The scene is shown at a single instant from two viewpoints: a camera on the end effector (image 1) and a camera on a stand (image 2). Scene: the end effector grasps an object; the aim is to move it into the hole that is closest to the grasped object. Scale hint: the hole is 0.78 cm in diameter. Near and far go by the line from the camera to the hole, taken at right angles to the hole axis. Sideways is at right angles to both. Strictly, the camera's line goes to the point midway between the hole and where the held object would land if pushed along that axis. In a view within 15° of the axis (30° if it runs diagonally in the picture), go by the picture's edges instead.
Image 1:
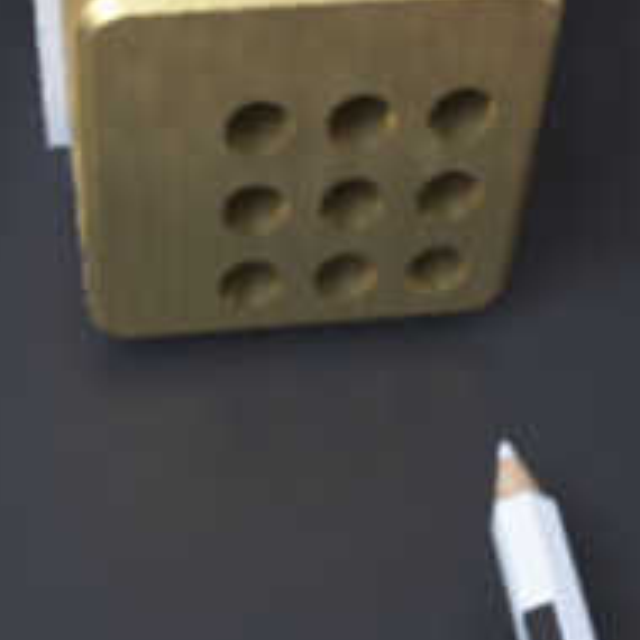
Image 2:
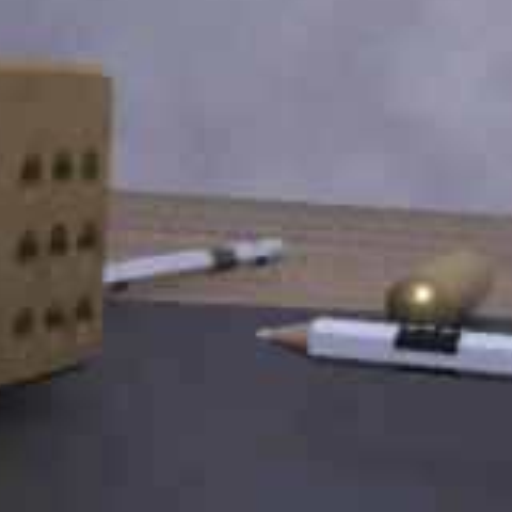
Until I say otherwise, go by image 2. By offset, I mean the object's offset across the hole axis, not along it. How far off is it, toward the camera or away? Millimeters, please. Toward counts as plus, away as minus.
-0.8 mm
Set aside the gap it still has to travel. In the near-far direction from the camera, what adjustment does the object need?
Move it nearer the camera.
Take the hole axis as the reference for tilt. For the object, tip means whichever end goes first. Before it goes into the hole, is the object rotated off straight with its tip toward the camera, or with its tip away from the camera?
It's rotated with its tip away from the camera.
